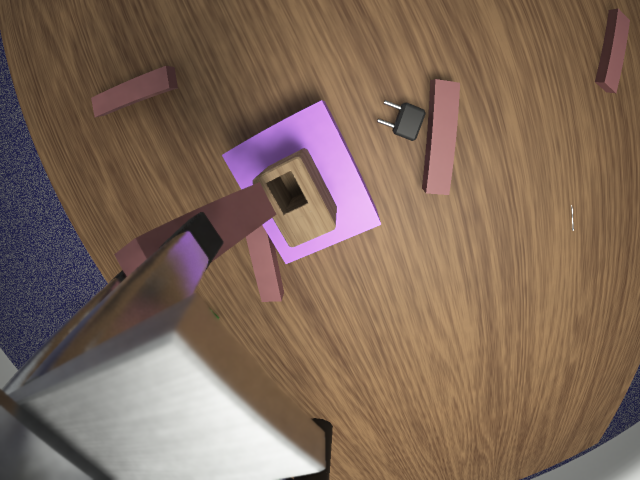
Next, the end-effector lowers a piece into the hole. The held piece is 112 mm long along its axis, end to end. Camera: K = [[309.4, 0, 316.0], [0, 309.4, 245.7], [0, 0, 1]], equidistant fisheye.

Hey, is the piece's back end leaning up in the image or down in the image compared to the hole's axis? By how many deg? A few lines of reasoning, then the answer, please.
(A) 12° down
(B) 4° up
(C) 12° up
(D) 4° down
Tip at [257, 203]
50 mm back along its center line: [218, 225]
If it were straight, that would be at [233, 233]
The difference has a component of 6.7 px up in the image
At about 1.72 px/mm, that's 6.7 / 1.72 = 3.9 mm
Its back end leans asin(3.9 / 50) = 4° that way, so its tip points down in the image
Answer: B
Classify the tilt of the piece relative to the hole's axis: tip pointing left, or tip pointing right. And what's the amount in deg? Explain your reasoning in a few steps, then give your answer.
Tip at [257, 203]
50 mm back along its center line: [218, 225]
If it were straight, that would be at [233, 233]
The difference has a component of 14.9 px left
At about 1.71 px/mm, that's 14.9 / 1.71 = 8.7 mm
Its back end leans asin(8.7 / 50) = 10° that way, so its tip points right
Answer: right, 10°
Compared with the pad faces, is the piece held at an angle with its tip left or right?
right
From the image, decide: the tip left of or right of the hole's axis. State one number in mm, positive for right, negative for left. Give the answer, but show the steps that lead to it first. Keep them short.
Tip at [257, 203], hole at [287, 193]
Gap along the axis ≈ 23.8 mm
Pushed straight in, it lands at [265, 193]
Its miss has a component of 21.4 px left
Scale that way ≈ 1.31 px/mm
Offset = 21.4 / 1.31 = 16.3 mm
Answer: -16.3
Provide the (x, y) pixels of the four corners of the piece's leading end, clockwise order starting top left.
[239, 193], [259, 182], [276, 214], [255, 224]
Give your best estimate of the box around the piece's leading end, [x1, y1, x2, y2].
[239, 182, 276, 224]
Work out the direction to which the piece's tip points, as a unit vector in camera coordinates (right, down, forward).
[0.25, -0.35, 0.90]
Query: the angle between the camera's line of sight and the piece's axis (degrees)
29°
